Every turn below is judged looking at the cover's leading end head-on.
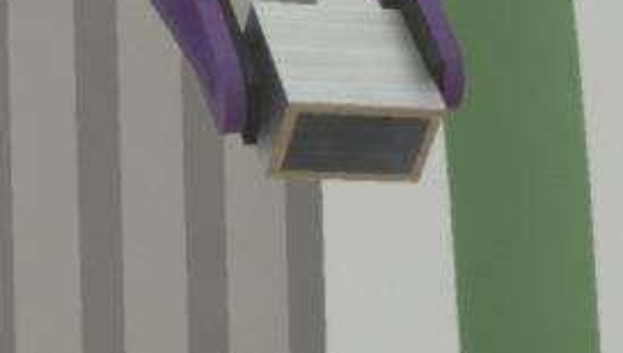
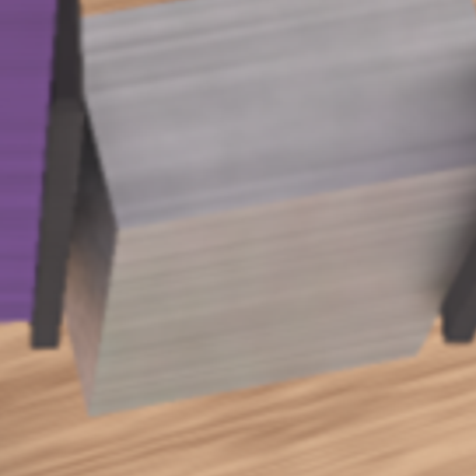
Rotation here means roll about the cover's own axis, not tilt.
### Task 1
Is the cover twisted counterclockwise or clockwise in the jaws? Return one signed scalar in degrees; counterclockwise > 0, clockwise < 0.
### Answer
-11
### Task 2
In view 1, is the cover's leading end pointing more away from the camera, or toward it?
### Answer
toward
